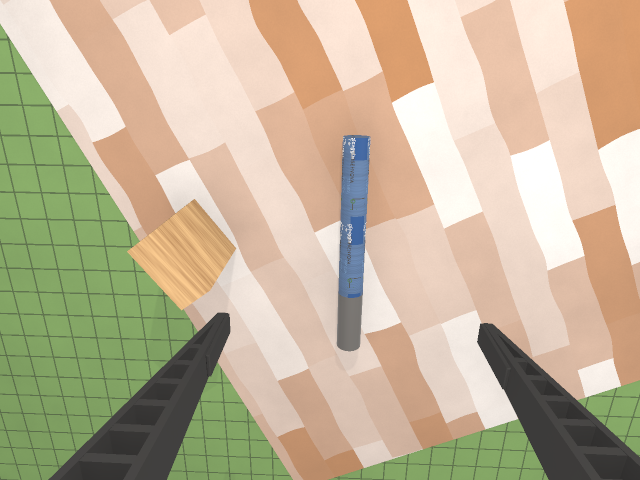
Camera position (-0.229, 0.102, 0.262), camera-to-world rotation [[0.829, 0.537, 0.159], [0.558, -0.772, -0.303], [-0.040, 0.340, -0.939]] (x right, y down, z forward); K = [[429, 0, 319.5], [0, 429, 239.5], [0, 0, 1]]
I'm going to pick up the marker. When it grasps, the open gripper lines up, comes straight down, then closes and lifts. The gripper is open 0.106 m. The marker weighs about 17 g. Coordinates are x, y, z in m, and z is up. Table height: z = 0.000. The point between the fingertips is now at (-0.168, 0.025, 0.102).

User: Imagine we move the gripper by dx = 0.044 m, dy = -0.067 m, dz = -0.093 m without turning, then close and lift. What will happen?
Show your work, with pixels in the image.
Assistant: Open fingertips: (269, 353) and (421, 359)
Their height above the table: 0.009 m
Way in: clear.
Between the pads: nothing. They close 0.005 m to the side of it.
Answer: The fingers miss it, and close on air.
